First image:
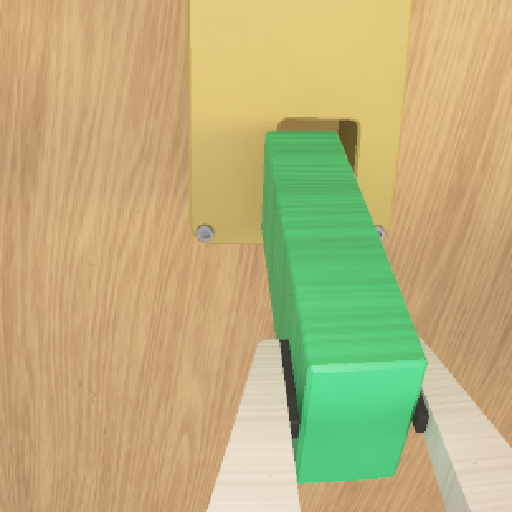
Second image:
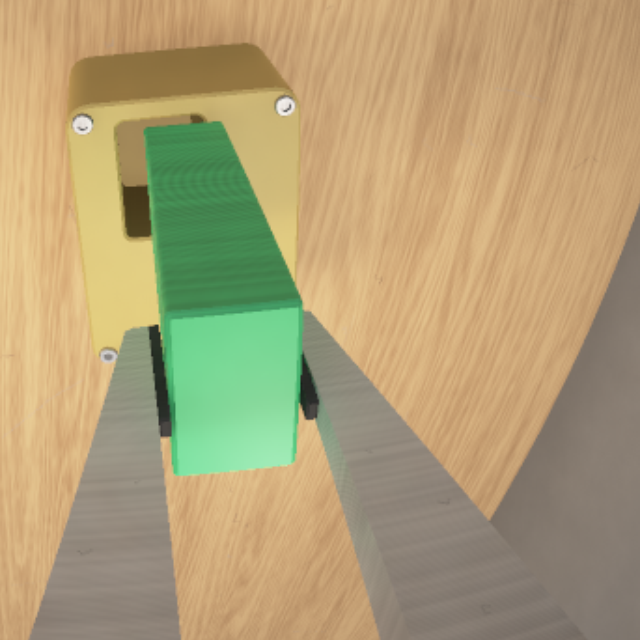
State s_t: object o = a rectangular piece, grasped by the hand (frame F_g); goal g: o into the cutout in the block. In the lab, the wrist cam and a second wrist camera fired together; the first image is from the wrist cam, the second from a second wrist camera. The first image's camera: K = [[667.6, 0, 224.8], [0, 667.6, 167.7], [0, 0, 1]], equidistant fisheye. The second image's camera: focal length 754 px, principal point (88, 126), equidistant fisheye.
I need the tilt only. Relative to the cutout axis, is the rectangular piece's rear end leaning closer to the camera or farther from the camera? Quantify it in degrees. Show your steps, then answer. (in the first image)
If it were straight, the rectangular piece would be seen about 24° from end-on
It's seen about 30° from end-on
Its rear end leans 30 - 24 = 6° farther from the camera, so its tip points closer to the camera
So: 6 deg farther

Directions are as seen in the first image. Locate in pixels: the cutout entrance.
(316, 177)

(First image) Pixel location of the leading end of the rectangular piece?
(298, 181)

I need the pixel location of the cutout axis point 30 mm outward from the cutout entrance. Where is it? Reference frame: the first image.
(328, 215)

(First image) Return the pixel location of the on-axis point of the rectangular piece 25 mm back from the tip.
(307, 221)

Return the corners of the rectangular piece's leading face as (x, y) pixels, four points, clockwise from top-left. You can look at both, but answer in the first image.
(267, 133), (334, 133), (325, 226), (263, 227)

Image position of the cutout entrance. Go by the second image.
(164, 180)

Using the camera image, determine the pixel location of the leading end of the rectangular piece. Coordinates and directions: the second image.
(186, 182)

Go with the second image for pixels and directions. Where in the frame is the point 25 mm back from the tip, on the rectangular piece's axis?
(194, 215)

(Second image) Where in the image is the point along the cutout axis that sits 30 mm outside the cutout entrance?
(173, 228)

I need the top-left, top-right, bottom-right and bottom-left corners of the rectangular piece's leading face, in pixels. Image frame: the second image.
(147, 129), (219, 123), (223, 232), (155, 238)

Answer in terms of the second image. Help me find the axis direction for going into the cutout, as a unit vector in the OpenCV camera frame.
[0.00, -0.37, 0.93]

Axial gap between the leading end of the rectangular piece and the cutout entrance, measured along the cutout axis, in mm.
3.5 mm

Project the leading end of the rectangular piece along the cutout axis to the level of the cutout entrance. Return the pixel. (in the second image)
(185, 177)

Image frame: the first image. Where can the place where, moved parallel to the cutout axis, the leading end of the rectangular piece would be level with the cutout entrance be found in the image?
(296, 177)

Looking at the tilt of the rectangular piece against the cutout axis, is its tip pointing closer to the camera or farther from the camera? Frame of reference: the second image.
Farther

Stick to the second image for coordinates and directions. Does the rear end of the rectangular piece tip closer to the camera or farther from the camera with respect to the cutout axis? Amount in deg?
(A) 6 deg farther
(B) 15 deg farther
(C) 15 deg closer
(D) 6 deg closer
D

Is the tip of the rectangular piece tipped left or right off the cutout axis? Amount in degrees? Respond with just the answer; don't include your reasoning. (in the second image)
1 deg right
